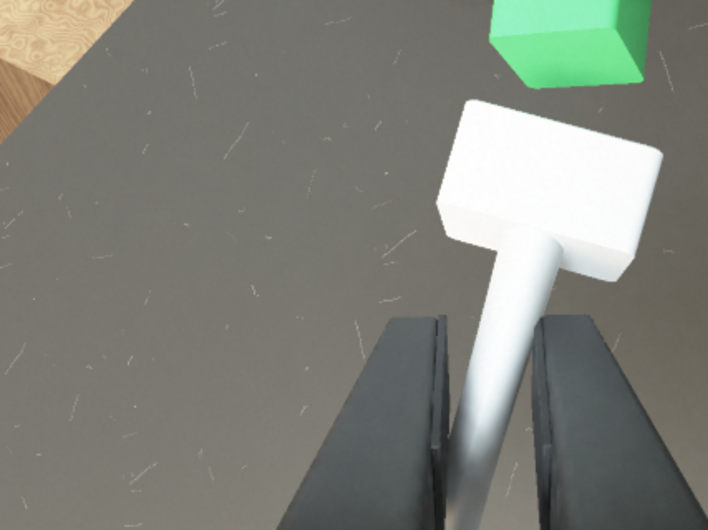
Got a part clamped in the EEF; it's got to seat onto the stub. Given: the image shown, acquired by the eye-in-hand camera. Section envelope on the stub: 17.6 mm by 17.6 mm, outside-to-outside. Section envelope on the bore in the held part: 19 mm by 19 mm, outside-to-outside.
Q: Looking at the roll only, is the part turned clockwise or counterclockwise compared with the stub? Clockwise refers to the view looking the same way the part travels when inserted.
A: clockwise
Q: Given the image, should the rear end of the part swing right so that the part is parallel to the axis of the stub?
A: yes
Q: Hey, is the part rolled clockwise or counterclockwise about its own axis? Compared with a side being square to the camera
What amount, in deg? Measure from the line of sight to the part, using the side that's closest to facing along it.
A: counterclockwise, 1°
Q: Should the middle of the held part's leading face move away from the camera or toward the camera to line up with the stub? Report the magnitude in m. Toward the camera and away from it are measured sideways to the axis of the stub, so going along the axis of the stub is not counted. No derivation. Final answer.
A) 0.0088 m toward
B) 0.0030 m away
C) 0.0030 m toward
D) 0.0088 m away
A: A
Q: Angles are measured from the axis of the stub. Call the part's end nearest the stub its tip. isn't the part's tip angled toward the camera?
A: yes
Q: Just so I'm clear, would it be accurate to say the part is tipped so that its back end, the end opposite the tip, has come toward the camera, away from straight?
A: No
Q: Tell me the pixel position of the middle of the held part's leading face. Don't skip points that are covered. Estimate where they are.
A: [560, 150]
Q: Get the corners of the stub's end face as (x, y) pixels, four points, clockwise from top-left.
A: [486, 37], [614, 26], [645, 82], [529, 88]
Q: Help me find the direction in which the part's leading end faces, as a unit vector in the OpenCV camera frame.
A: [0.28, -0.96, 0.02]
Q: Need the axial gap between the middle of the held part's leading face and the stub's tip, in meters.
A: 0.0100 m
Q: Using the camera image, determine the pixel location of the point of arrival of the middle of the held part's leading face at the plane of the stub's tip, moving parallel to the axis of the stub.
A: [567, 85]
